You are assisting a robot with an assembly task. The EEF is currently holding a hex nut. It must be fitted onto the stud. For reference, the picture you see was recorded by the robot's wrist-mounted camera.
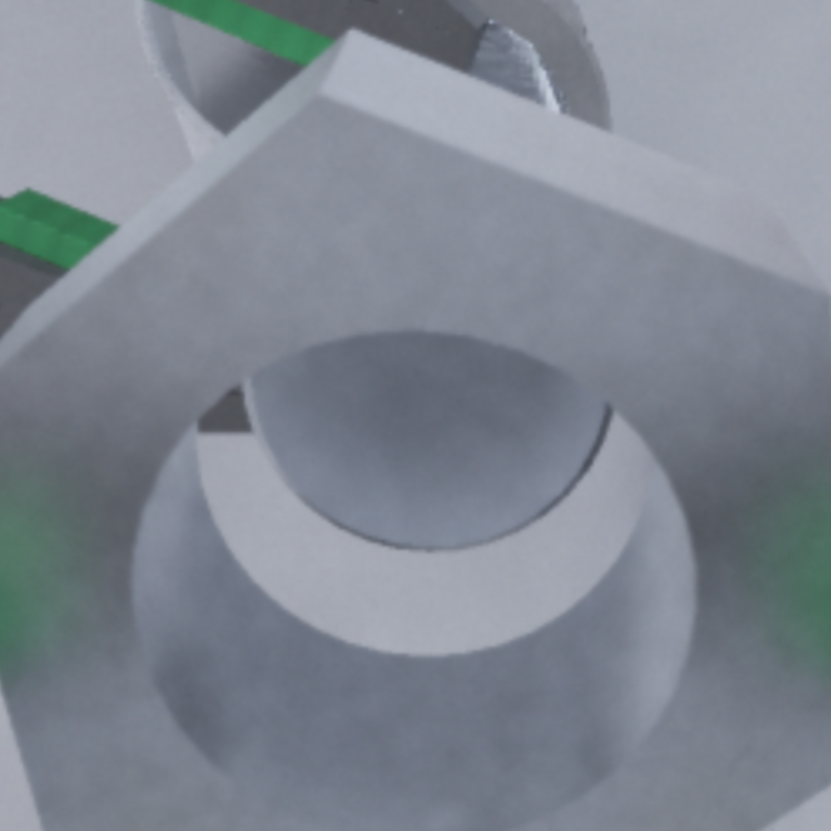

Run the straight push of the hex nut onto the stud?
Yes. It's lined up and straight, so guide it straight on.
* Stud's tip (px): [429, 381]
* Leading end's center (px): [425, 450]
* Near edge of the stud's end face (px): [446, 203]
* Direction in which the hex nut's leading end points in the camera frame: [0.00, -0.43, 0.90]
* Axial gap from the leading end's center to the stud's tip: 10.5 mm
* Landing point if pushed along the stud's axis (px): [431, 379]
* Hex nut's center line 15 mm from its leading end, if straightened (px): [412, 583]
